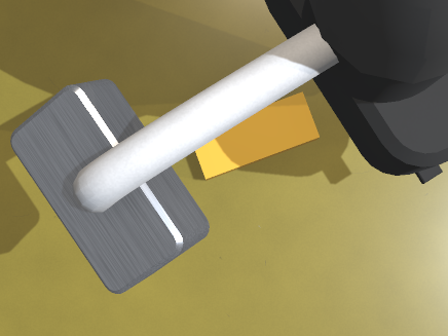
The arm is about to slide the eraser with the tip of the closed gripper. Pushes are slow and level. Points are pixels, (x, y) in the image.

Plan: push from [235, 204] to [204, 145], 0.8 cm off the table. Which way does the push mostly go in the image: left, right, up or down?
up

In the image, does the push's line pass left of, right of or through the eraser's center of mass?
Left of it

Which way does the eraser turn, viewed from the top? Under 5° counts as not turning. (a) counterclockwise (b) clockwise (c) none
b
